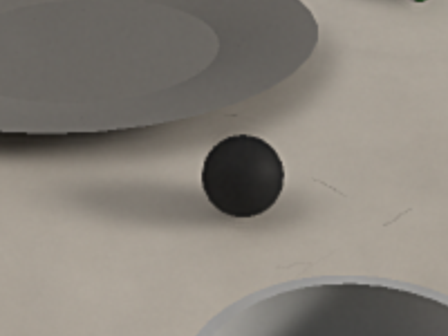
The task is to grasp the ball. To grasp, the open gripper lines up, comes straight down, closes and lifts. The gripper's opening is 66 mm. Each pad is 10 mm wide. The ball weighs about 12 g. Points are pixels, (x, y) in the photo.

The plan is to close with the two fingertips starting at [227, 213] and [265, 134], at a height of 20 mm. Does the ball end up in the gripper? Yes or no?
Yes
